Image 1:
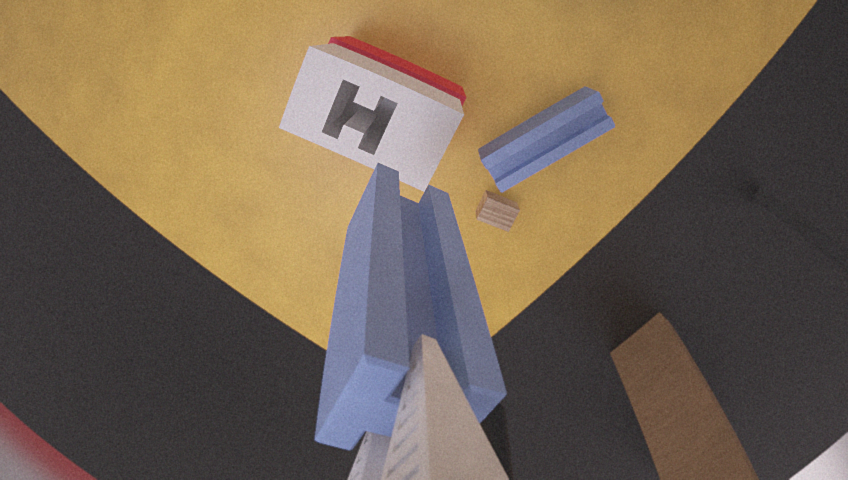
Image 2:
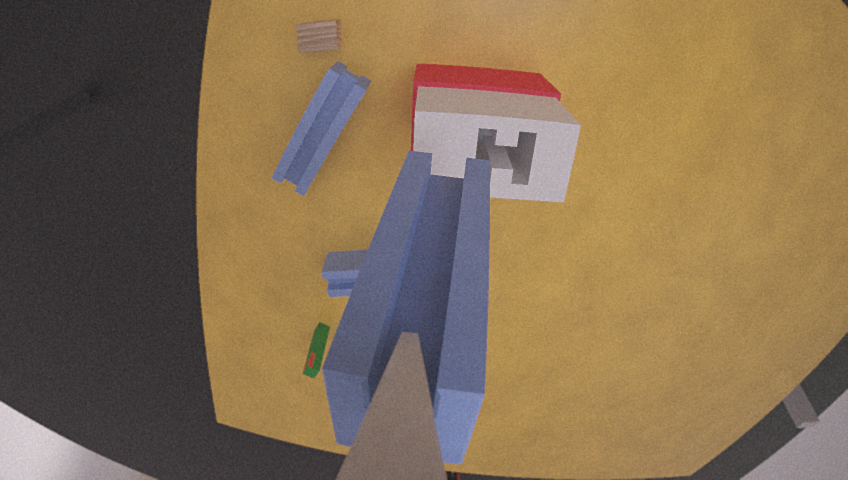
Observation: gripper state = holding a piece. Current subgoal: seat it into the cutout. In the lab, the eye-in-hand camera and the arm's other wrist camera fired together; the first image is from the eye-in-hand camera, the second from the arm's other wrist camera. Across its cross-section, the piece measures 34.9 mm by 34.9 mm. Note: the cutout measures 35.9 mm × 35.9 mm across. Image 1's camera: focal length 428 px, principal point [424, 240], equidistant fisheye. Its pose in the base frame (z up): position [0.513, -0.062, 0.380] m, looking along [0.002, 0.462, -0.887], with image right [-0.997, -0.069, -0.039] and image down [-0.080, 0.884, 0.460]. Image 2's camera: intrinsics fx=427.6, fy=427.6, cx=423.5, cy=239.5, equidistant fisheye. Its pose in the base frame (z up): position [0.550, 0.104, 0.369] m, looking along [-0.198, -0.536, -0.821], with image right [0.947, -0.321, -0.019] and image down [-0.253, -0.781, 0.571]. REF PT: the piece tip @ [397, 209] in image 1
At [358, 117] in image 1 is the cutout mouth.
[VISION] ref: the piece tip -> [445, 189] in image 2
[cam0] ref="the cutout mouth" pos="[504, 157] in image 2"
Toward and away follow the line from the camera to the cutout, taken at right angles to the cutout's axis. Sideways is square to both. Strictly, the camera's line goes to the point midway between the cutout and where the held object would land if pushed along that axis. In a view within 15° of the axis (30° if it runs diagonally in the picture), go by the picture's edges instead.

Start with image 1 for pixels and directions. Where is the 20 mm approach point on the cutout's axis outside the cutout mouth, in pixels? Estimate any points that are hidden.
[352, 124]

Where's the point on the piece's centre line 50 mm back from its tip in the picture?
[399, 269]

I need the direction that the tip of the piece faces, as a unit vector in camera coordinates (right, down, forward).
[-0.07, -0.49, 0.87]

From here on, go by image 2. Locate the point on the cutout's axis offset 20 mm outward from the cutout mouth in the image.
[509, 171]

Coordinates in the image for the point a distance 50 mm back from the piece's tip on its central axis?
[432, 257]

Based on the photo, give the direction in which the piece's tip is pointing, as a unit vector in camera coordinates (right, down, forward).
[0.13, -0.57, 0.81]

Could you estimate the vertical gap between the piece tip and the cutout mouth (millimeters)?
72 mm

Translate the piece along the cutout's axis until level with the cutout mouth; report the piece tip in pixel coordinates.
[442, 133]

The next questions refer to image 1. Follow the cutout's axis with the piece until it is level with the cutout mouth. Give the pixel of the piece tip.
[408, 162]

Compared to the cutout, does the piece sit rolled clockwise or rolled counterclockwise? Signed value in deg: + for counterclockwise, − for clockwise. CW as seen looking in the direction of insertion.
-1

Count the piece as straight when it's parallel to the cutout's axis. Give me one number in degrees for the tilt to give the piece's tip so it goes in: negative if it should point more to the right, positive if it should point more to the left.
-7°

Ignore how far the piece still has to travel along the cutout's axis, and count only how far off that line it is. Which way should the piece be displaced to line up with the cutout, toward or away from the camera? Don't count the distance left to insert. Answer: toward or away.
toward

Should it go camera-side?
Yes.

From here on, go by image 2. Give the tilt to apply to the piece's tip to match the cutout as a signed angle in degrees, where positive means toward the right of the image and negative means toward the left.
-6°
